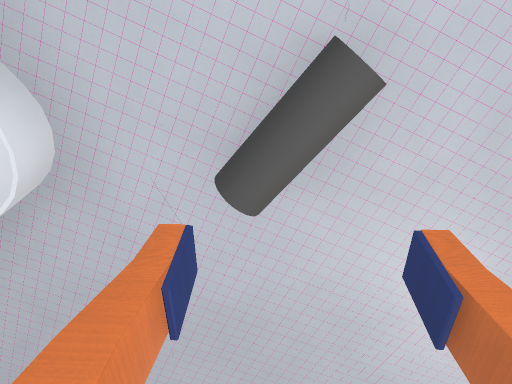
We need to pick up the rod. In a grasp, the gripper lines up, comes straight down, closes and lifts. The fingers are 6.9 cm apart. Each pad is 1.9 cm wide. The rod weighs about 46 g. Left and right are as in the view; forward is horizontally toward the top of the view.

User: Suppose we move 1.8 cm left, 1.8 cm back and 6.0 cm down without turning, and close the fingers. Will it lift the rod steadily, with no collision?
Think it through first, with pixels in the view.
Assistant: Open fingertips: [185, 203] and [322, 206]
Their height above the table: 1.3 cm
Way in: clear.
The fingers overlap it by 1.5 cm from their tips.
They meet a corner or a slope.
That's too steep for friction to hold.
Answer: No.

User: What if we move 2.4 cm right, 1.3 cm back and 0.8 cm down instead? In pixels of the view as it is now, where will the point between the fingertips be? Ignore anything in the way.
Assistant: [363, 268]

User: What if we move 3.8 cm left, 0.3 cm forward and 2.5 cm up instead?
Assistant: [163, 297]

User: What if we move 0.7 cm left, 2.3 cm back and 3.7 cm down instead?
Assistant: [275, 239]
